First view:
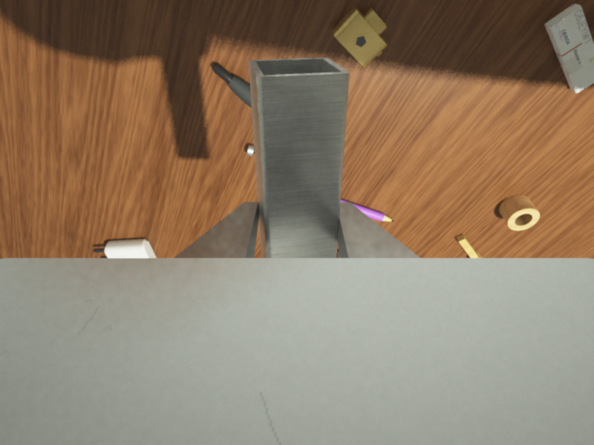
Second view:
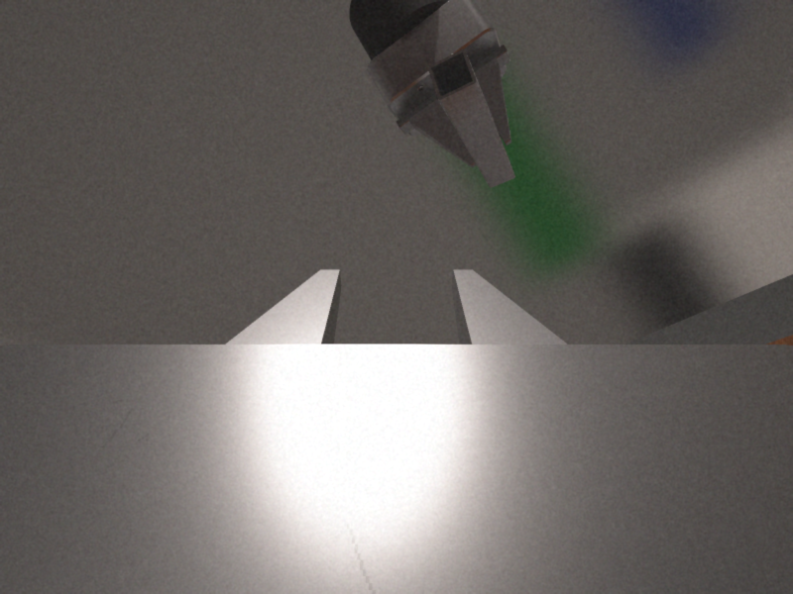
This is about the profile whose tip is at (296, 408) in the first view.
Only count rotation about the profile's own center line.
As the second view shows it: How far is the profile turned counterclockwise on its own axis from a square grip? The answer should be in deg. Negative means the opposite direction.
-11
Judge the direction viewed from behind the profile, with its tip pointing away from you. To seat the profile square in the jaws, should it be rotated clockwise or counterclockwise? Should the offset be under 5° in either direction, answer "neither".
clockwise
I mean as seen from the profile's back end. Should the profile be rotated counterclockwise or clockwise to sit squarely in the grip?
clockwise
